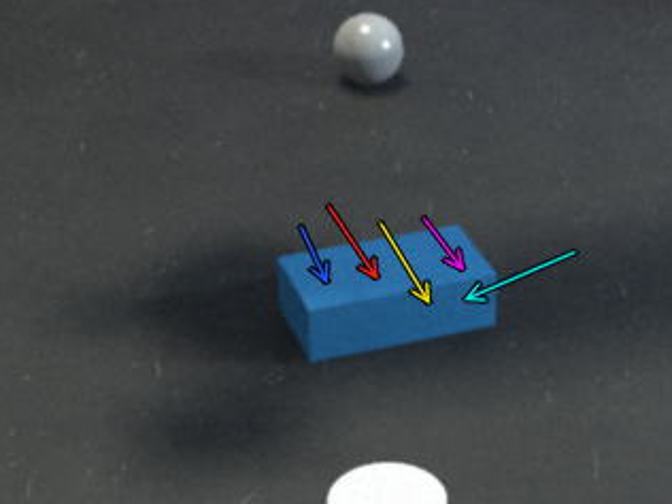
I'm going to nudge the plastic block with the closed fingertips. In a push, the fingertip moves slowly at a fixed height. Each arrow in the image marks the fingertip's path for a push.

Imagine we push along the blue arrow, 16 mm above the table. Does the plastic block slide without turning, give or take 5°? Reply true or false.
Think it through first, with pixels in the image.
The push goes from (301, 226) to (326, 281).
In the image, it goes mostly down.
The center of mass is at (386, 291). Projected to the push's height, it's at (386, 280).
The push's line passes left of the center of mass.
Pushing down, left of the center of mass, turns it counterclockwise.
Answer: false
